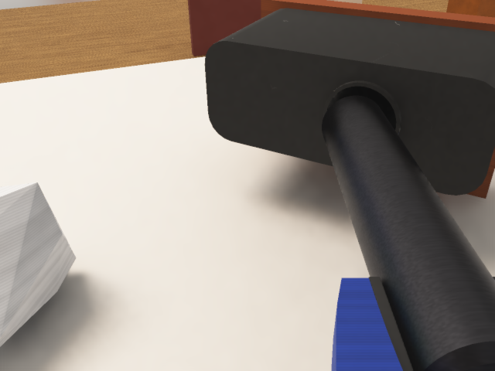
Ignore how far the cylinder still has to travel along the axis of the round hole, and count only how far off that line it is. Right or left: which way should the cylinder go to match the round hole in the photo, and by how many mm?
Right, 1.1 mm

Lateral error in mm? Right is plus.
-1.1 mm

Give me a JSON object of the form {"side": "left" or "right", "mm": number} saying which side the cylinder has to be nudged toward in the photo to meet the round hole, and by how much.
{"side": "right", "mm": 1.1}

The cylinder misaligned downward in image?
No

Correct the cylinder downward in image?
Yes

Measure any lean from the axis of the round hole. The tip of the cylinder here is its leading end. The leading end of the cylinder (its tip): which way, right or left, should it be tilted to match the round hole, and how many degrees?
Right, 29°
